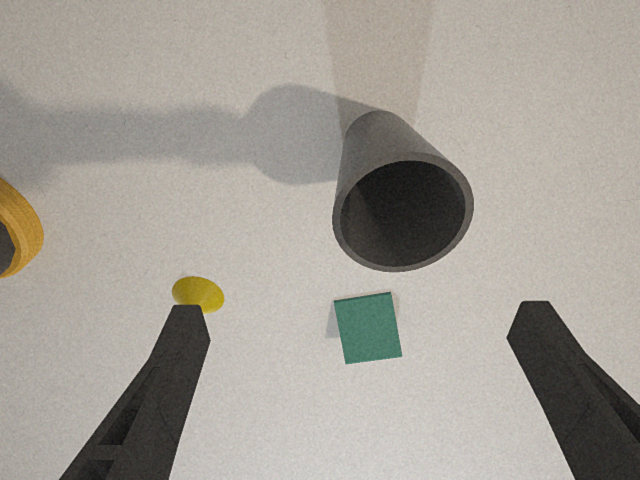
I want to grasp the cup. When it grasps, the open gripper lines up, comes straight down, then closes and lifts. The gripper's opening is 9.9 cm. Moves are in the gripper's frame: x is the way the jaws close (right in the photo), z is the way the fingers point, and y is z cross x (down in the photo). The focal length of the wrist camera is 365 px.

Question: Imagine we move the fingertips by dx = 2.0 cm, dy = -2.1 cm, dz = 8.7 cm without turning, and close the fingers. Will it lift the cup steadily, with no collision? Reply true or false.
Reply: true

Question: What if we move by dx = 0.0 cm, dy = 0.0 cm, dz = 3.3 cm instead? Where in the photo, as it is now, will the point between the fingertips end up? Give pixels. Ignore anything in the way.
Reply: (351, 259)

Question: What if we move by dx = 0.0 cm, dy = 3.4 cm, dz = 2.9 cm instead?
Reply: (350, 324)

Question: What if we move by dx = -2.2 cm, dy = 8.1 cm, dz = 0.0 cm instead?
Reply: (302, 445)

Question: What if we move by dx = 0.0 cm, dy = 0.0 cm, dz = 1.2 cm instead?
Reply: (355, 296)
